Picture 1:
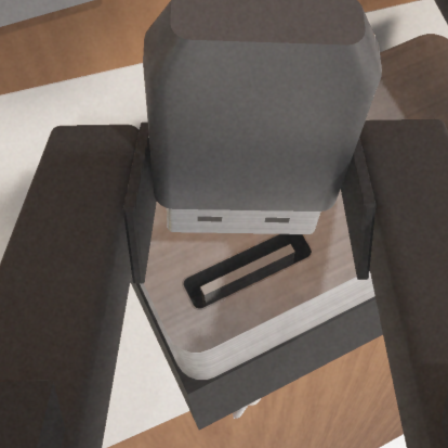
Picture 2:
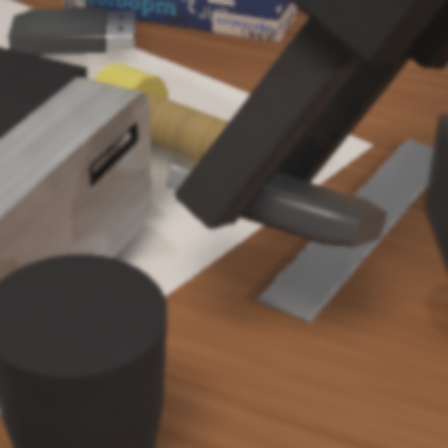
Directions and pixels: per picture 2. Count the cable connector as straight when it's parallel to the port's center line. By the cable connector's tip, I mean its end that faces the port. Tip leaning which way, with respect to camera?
Away from the camera.

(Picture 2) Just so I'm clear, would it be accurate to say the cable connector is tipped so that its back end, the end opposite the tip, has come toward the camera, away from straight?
Yes

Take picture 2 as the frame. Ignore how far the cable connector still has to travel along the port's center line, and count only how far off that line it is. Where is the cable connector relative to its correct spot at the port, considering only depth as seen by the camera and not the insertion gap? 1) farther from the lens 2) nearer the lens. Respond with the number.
1

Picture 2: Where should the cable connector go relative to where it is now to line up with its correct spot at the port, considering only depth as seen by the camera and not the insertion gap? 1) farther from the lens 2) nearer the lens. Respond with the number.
2

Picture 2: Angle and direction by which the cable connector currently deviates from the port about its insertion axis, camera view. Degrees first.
26.1° clockwise
